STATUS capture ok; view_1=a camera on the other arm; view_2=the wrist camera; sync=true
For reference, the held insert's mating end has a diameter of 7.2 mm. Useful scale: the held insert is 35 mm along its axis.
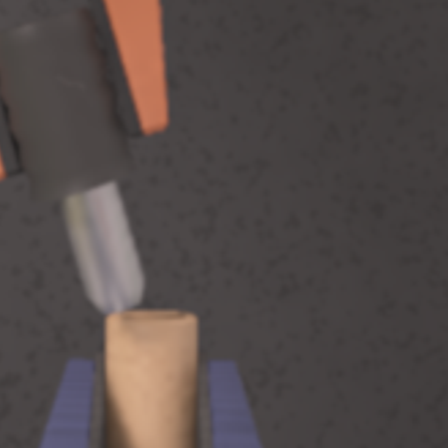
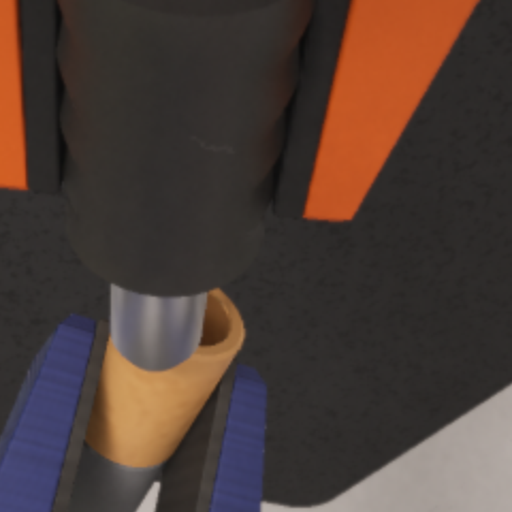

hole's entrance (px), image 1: [151, 315]
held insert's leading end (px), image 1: [121, 305]
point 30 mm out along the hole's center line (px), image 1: [153, 76]
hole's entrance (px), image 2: [188, 310]
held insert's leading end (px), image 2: [154, 347]
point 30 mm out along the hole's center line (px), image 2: [355, 8]
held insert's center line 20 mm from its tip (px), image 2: [169, 166]
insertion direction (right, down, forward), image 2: [-0.38, 0.65, 0.66]
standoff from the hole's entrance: 2 mm
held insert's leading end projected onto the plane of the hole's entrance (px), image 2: [145, 363]
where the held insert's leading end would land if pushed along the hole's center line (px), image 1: [121, 323]
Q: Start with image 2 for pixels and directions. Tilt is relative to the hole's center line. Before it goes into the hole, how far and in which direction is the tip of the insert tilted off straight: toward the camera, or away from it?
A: 16° away from the camera
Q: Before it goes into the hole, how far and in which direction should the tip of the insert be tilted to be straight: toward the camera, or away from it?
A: 16° toward the camera
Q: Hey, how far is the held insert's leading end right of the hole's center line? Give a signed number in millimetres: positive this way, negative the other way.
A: -1
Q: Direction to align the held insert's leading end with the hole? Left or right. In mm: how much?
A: 1 mm right
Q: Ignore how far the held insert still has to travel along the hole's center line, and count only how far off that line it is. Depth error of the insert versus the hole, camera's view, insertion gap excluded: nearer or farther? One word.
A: nearer
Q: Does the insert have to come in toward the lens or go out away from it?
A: out
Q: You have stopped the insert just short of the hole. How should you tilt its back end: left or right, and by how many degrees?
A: Right, 13°
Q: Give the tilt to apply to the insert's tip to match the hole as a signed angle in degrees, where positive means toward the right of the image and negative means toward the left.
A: -13°
